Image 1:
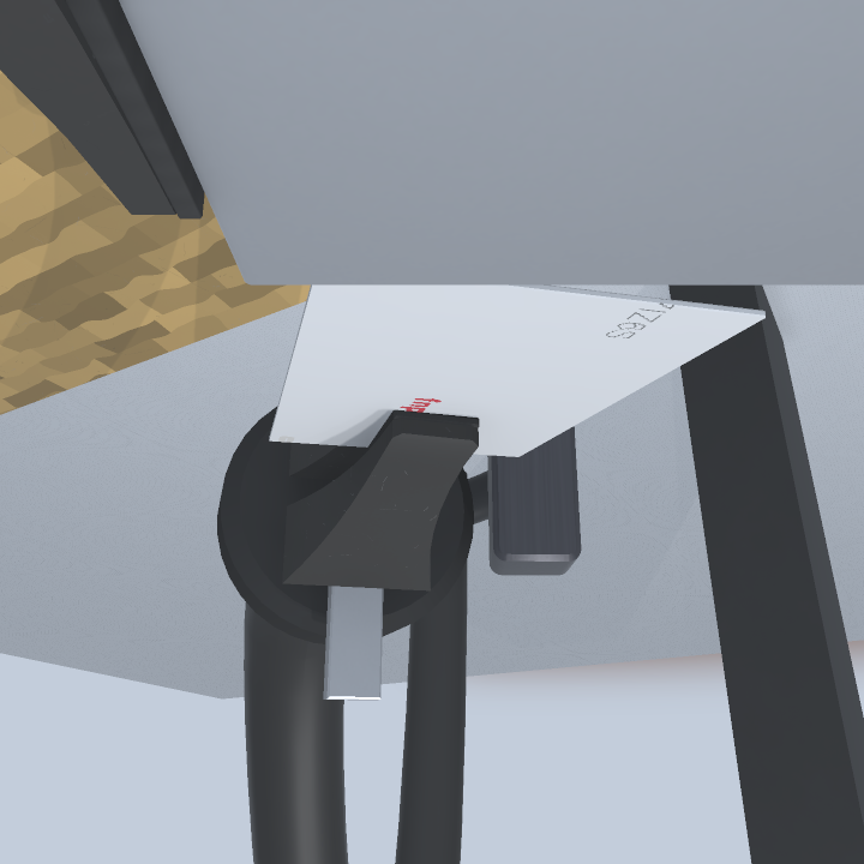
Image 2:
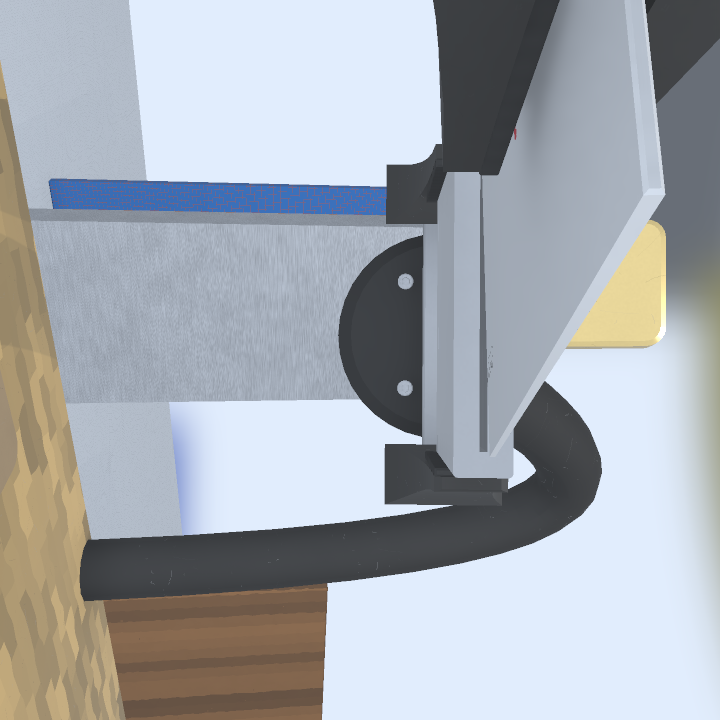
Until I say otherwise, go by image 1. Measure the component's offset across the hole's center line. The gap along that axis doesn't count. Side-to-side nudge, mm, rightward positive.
0.9 mm
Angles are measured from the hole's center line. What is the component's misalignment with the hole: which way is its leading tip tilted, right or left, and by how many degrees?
Right, 15 degrees
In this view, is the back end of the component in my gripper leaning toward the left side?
Yes
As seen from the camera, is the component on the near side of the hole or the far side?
far
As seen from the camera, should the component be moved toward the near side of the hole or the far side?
near
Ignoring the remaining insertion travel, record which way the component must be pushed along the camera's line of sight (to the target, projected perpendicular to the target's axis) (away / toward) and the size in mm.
Toward, 1.2 mm
